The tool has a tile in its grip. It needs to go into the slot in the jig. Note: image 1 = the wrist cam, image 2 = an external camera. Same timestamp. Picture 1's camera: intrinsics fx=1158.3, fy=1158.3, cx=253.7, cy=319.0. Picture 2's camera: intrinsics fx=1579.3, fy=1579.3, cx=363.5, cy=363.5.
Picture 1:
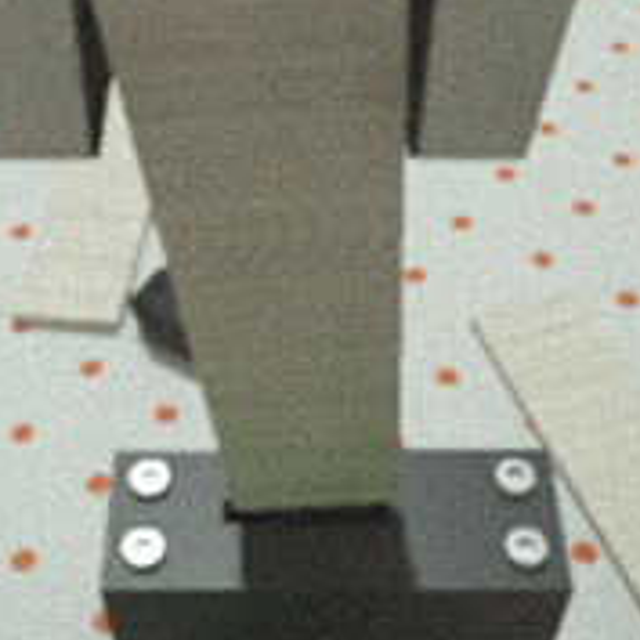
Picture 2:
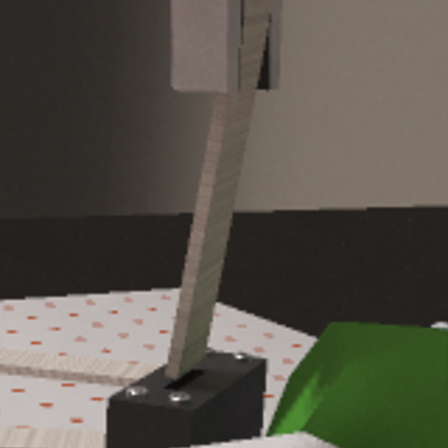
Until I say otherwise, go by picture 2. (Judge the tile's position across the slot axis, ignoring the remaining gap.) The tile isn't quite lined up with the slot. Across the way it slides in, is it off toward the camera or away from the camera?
away

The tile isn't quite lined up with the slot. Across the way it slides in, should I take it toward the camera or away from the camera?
toward

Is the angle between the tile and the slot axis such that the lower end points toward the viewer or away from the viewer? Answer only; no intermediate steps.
Away
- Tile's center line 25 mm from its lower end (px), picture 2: [202, 273]
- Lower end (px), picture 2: [185, 366]
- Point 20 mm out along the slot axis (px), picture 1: [306, 422]
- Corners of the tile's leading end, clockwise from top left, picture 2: [164, 376], [193, 353], [205, 356], [177, 380]
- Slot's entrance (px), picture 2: [185, 379]
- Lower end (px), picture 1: [316, 495]
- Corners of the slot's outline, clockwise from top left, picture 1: [223, 498], [389, 498], [391, 524], [222, 524]
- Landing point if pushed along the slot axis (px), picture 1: [316, 507]

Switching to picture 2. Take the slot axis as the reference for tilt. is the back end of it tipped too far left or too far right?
right

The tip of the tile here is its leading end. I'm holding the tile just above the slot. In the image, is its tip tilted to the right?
No
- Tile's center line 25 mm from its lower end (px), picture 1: [304, 403]
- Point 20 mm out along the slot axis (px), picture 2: [190, 302]
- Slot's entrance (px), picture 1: [306, 511]
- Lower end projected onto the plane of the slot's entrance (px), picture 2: [184, 377]
